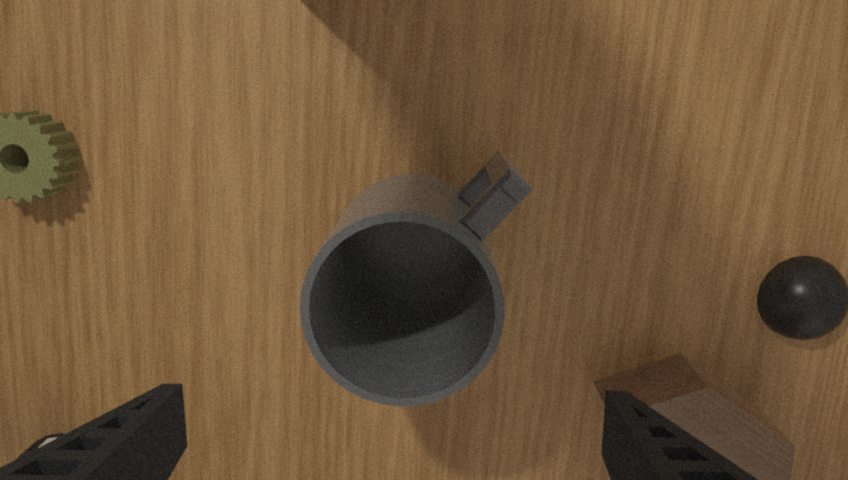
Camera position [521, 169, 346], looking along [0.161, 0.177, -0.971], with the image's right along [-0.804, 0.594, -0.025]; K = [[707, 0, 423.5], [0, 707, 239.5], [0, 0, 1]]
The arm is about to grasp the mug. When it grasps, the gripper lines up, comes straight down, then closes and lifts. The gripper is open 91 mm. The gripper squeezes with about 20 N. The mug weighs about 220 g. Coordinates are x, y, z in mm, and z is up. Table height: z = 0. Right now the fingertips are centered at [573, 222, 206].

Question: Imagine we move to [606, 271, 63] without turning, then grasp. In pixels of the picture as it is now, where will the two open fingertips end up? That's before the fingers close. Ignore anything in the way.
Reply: [318, 381] and [528, 384]

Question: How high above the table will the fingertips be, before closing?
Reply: 63 mm

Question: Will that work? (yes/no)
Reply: no
